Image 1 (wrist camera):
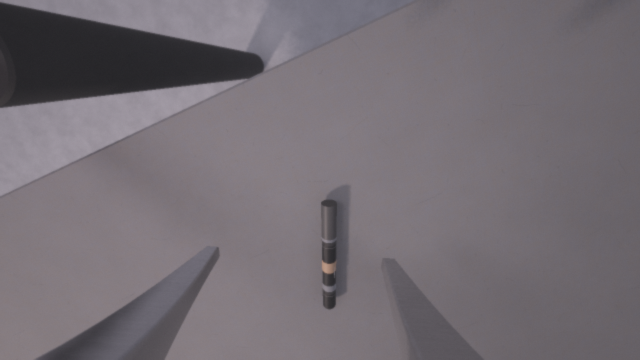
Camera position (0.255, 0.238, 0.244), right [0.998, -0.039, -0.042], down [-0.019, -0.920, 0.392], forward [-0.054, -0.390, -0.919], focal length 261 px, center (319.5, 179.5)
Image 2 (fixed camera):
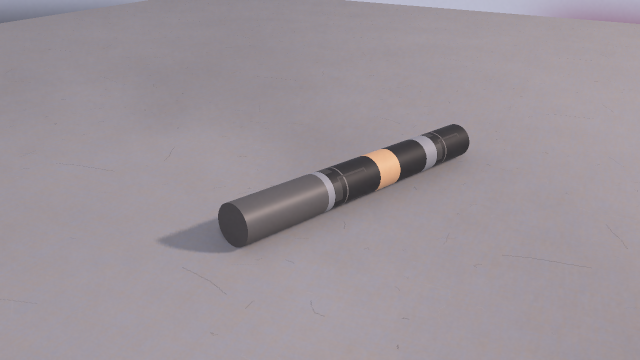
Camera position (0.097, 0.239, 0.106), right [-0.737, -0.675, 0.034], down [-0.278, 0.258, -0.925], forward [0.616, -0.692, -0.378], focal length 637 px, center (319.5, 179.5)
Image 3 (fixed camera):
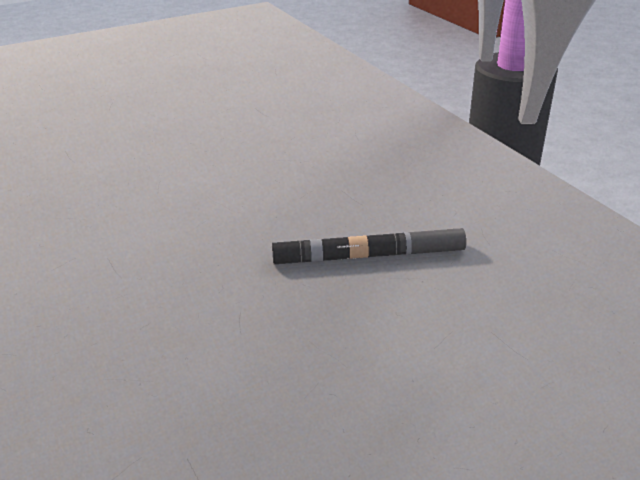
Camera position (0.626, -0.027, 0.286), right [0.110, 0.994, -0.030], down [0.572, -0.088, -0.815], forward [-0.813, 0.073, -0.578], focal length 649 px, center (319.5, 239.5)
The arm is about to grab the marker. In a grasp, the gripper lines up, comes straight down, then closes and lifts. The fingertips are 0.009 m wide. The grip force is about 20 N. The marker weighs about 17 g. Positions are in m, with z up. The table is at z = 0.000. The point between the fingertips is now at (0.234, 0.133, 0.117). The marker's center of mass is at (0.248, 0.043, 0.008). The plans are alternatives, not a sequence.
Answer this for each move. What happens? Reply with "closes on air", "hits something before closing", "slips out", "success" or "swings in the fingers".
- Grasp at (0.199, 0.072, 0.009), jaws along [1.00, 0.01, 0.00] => hits something before closing
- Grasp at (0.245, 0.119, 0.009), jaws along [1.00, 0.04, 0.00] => closes on air
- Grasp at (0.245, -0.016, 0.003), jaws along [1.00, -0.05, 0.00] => success
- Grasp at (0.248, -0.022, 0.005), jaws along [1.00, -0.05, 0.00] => success
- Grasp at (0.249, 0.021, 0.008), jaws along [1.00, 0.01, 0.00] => success
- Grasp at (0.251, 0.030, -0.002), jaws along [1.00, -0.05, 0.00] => hits something before closing
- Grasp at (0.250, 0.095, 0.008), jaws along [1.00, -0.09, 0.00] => success
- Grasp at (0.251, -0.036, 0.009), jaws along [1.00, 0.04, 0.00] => closes on air
